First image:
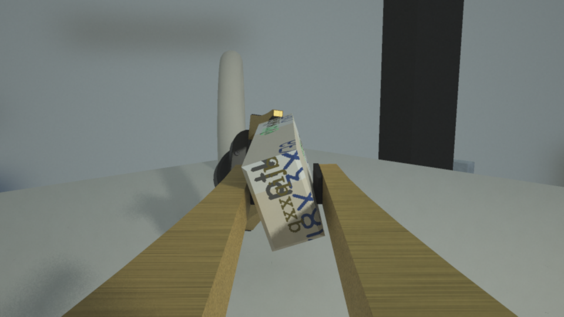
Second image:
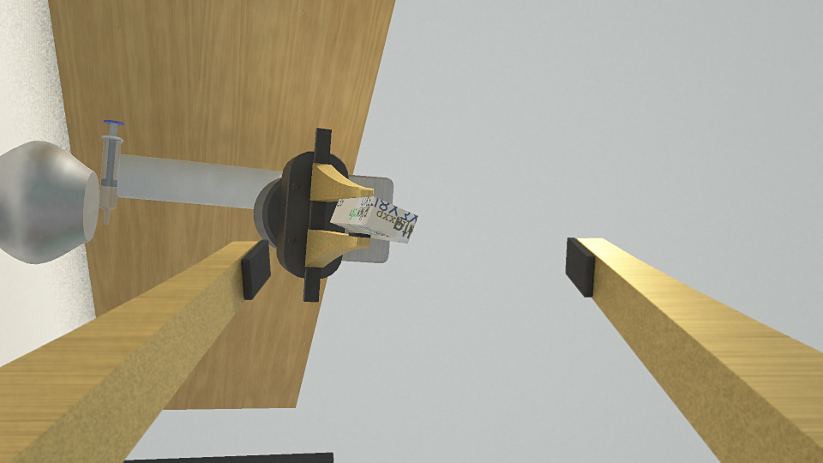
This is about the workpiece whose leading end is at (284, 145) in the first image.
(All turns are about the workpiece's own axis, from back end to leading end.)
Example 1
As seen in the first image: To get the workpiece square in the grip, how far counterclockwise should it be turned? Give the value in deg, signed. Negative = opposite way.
-18
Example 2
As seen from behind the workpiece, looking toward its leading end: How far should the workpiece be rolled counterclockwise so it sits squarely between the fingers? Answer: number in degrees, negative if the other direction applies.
-18
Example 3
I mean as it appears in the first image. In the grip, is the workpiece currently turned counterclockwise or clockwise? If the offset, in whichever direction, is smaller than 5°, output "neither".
Counterclockwise
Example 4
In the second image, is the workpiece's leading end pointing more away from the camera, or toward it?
Toward
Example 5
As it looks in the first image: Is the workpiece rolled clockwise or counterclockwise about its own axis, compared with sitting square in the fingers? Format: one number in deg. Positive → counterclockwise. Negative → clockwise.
18
